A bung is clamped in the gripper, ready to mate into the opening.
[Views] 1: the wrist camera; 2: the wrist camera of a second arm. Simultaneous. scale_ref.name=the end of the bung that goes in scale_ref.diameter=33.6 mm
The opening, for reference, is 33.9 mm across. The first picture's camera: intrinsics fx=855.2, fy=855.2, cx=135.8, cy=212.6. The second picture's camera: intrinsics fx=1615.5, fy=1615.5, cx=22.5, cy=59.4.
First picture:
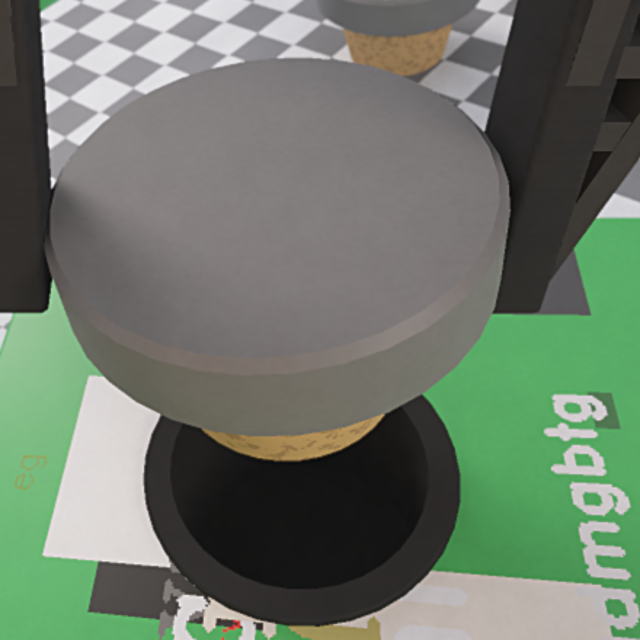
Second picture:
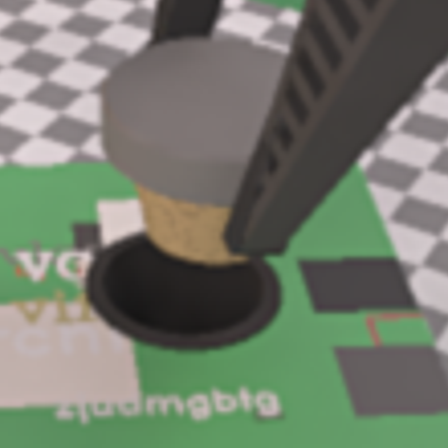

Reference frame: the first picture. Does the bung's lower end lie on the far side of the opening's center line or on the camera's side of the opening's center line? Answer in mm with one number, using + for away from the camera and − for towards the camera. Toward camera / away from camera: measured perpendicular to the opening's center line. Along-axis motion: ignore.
5

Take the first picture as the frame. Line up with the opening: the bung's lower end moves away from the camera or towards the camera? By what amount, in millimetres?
towards, 5 mm

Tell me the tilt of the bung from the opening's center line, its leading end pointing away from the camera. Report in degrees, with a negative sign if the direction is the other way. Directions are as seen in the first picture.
0
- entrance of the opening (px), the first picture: (295, 462)
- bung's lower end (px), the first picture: (284, 362)
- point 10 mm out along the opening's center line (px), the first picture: (289, 420)
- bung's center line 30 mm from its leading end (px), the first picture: (262, 185)
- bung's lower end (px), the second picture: (211, 221)
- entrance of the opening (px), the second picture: (183, 283)
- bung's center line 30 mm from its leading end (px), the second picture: (219, 95)
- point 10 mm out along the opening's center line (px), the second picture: (185, 244)
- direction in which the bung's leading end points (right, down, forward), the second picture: [0.00, 0.87, 0.50]
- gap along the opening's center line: 15 mm
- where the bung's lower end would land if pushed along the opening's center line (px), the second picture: (206, 281)
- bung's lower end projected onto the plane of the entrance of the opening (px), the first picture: (292, 429)

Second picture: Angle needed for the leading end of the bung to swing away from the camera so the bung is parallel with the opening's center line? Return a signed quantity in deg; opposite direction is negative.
0

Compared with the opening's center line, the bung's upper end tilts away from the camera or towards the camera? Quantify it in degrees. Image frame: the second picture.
0°
